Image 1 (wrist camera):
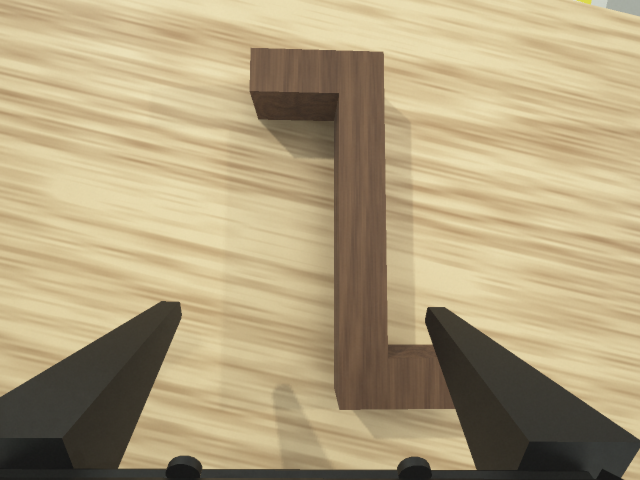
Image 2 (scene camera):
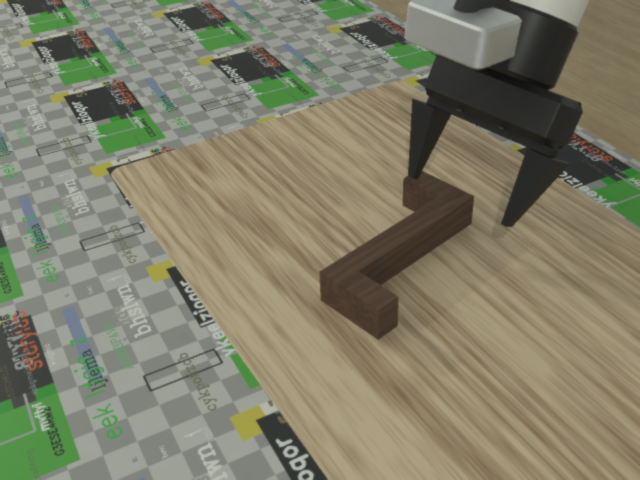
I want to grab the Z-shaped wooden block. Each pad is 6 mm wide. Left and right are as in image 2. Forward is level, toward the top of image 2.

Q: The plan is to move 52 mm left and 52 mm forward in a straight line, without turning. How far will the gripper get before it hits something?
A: All the way
